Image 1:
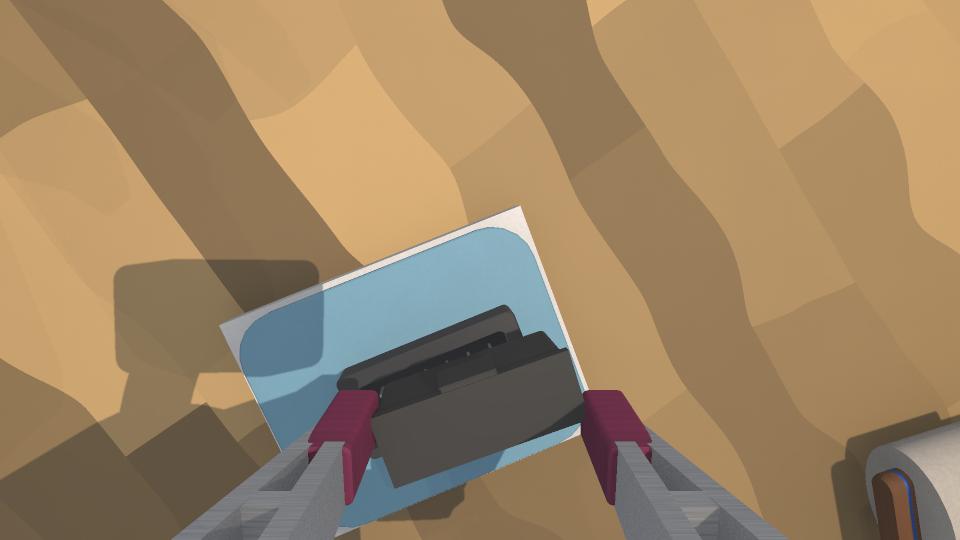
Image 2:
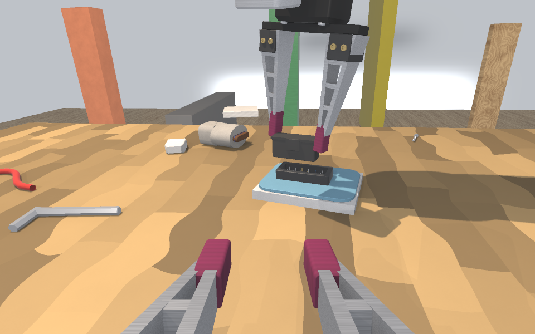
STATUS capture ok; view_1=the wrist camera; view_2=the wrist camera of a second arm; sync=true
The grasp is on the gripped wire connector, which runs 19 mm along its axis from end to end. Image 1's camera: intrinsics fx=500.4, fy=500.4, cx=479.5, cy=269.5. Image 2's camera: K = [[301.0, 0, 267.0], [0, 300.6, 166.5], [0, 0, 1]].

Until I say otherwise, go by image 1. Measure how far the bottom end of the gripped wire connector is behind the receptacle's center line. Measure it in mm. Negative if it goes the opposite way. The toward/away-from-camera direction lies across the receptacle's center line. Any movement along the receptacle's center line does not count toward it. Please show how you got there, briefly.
Image 1: leading end at [473, 385], receptacle at [441, 386]
Image 2: leading end at [295, 156], receptacle at [304, 168]
Let g be the gap along the axis, d the offset away from image 1's camera, and s the offset to the right in image 1
s ≈ 7.7 mm
In image 1 it looks 0.3 mm out along the axis: 0.35 g + 0.93 d - 0.08 s = 0.3
In image 2 it looks 10.1 mm out along the axis: 0.93 g + 0.33 d + 0.18 s = 10.1
Solving: g = 10.4 mm, d = -2.9 mm
=> -2.9

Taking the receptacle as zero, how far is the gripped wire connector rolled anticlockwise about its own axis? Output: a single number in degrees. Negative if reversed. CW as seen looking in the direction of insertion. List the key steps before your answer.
Across its leading end, its midline runs from [392, 413] to [553, 357]
Matched to the receptacle, that would run from [394, 417] to [551, 353]
So it's rolled about 3° clockwise
=> -3

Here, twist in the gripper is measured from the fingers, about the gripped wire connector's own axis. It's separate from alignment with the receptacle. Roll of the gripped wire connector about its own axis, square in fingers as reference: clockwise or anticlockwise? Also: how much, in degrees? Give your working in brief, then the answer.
Across its leading end, its midline runs from [392, 413] to [553, 357]
Square in the fingers, that would run from [387, 388] to [556, 382]
So it's rolled about 18° anticlockwise
=> anticlockwise, 18°
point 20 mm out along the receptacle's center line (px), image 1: [442, 420]
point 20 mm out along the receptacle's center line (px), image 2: [305, 146]
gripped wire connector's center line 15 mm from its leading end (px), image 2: [295, 140]
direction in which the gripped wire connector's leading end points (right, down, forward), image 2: [0.03, 0.93, 0.37]
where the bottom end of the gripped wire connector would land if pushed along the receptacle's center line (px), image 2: [295, 167]
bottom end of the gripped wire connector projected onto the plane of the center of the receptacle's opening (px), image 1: [470, 370]
